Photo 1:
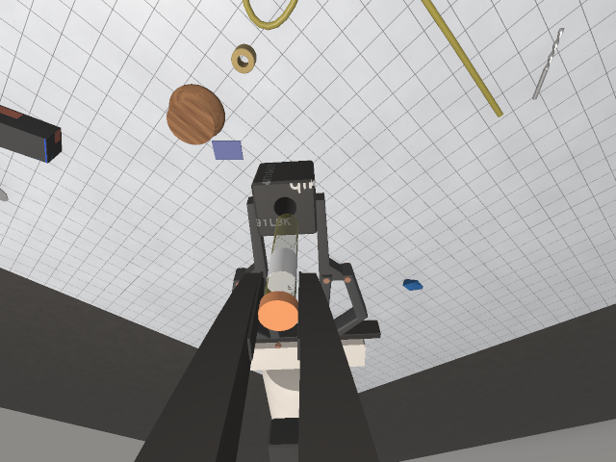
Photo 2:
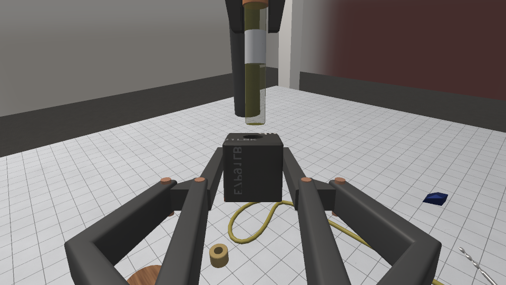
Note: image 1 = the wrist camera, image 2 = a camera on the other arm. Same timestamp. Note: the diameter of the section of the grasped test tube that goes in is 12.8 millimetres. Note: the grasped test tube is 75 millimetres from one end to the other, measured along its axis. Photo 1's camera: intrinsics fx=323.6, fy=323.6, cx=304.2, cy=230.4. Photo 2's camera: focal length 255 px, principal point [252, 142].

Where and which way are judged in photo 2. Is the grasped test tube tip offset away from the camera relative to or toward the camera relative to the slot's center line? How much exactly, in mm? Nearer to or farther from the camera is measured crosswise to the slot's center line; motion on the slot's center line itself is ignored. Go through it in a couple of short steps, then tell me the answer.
Photo 2: leading end at [255, 124], slot at [253, 136]
Photo 1: leading end at [287, 222], slot at [285, 207]
Let g be the gap along the axis, d the offset away from photo 2's camera, and s the offset to the right in photo 2
s ≈ 1.4 mm
In photo 2 it looks 8.3 mm out along the axis: 0.98 g + 0.19 d = 8.3
In photo 1 it looks 8.6 mm out along the axis: 0.43 g - 0.89 d - 0.17 s = 8.6
Solving: g = 9.5 mm, d = -5.3 mm
So: Toward, 5.3 mm
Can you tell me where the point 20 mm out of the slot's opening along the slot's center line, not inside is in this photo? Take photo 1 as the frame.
[283, 223]
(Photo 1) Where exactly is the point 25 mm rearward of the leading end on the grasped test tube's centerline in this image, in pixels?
[285, 245]
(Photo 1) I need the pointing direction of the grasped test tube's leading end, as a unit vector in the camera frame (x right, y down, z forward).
[0.00, -0.49, 0.87]
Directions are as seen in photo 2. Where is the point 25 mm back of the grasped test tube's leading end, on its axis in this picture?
[255, 84]
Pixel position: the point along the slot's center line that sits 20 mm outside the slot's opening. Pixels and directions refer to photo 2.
[253, 106]
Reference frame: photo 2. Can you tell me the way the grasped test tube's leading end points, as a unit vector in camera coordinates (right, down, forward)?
[0.00, 0.98, 0.21]
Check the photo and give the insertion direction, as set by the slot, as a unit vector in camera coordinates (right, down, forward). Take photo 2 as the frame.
[0.00, 0.98, 0.21]
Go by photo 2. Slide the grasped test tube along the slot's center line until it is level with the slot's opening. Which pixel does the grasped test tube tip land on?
[255, 138]
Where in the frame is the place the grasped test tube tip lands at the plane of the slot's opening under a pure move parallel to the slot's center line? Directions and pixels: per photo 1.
[288, 215]
